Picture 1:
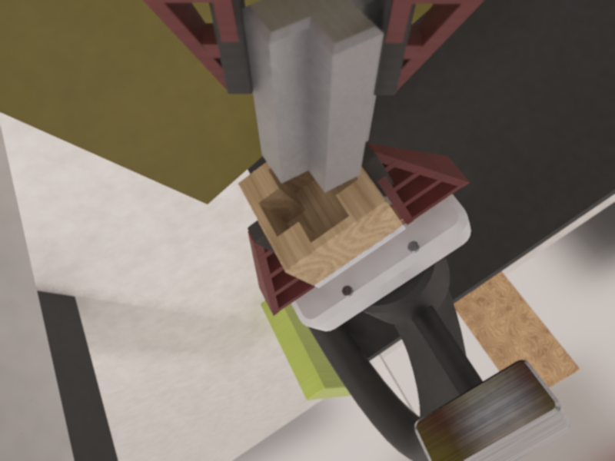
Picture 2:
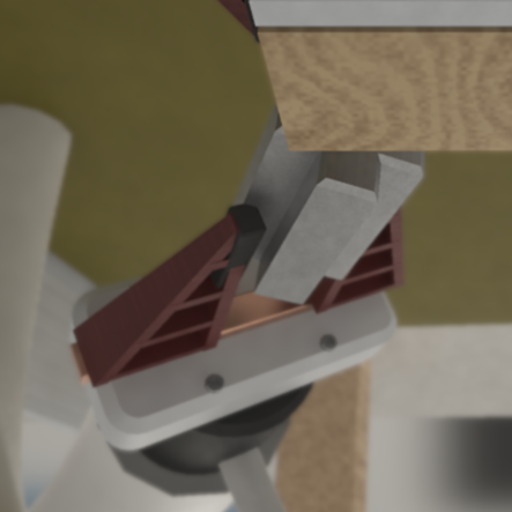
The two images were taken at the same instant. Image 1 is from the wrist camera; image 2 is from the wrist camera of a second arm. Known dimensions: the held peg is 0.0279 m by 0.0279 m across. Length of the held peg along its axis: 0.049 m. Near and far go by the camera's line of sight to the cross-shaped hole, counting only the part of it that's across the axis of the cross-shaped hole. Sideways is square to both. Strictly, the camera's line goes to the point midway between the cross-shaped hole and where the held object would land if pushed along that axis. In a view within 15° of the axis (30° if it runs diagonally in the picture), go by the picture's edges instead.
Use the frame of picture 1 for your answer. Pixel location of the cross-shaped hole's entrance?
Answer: (306, 191)
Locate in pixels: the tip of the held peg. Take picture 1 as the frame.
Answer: (315, 150)
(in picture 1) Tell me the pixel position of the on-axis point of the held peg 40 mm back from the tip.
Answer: (317, 32)
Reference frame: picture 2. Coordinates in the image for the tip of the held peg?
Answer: (357, 126)
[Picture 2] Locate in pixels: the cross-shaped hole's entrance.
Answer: (417, 55)
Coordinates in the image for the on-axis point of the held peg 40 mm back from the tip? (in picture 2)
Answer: (295, 230)
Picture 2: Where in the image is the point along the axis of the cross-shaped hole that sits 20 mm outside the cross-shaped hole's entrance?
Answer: (417, 131)
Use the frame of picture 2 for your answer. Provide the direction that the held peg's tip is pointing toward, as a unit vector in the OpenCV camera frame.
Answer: [0.41, -0.44, -0.80]
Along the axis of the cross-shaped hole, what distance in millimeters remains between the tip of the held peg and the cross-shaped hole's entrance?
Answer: 17.4 mm
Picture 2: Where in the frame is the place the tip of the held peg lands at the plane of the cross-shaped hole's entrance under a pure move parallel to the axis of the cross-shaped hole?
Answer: (349, 59)
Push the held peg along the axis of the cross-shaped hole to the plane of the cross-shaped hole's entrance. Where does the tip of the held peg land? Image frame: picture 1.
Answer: (335, 173)
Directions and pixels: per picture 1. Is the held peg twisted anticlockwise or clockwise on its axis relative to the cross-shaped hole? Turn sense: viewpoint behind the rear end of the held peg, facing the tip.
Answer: Anticlockwise
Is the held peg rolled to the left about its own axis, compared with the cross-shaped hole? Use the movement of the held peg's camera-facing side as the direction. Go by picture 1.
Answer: No
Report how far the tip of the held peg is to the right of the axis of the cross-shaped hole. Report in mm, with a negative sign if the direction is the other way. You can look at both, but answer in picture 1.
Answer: 10.5
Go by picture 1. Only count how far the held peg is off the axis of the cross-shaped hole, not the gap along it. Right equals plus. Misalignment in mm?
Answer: 10.5 mm
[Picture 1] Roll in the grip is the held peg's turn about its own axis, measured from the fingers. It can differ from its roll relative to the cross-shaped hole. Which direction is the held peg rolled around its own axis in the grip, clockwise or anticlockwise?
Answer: Anticlockwise
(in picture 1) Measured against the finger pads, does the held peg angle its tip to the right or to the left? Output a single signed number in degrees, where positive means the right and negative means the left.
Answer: 0
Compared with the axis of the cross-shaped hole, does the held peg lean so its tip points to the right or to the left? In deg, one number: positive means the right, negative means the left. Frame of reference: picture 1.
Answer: -24
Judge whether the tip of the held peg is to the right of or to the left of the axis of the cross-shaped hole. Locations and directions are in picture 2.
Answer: Left
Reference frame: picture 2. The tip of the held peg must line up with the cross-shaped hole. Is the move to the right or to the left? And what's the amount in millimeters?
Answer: Right, 10.8 mm
